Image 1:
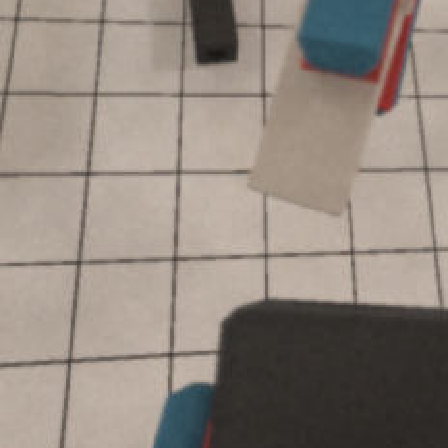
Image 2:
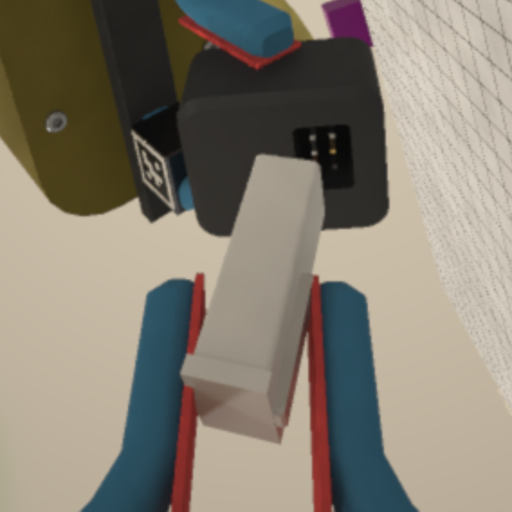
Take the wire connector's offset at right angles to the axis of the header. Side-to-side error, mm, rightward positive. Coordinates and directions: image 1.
-6.6 mm
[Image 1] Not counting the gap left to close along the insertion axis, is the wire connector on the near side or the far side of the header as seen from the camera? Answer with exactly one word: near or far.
near
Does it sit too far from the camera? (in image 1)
No.
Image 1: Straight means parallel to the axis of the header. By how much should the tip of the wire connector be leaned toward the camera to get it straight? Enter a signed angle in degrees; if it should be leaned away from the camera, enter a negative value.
15.4°
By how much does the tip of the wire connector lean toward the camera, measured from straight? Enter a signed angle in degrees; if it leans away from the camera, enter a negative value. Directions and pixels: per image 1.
-15.4°
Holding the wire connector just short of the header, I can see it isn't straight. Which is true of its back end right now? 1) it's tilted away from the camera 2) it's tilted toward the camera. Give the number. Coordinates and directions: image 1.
2
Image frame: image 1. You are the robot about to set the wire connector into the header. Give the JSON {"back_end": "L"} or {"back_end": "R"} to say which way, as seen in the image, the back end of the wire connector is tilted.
{"back_end": "R"}
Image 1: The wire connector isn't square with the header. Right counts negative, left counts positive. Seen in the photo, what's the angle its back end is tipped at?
-12.6°
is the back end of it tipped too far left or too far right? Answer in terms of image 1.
right
